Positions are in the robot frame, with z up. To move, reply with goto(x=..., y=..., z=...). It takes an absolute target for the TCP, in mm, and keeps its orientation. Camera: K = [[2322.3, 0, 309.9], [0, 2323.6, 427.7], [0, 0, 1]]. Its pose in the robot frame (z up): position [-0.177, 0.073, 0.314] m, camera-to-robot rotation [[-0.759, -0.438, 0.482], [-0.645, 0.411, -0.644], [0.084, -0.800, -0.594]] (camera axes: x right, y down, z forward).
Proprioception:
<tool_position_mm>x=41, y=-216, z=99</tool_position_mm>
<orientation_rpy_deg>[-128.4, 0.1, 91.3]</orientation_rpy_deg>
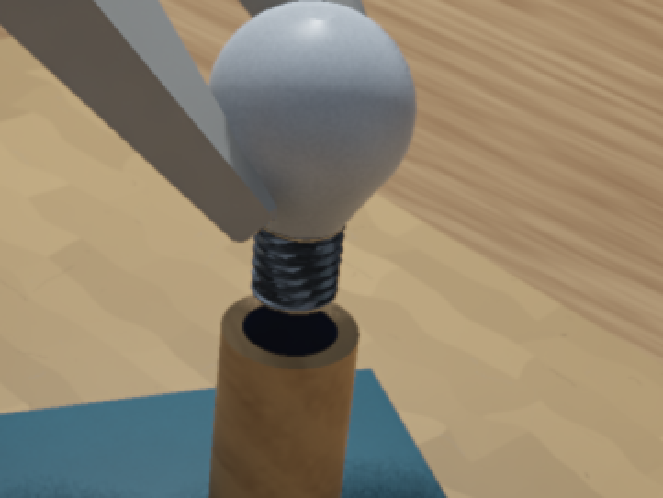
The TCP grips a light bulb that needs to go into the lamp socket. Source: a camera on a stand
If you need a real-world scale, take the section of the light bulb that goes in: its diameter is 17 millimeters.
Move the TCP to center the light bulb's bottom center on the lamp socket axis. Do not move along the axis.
goto(x=41, y=-216, z=99)
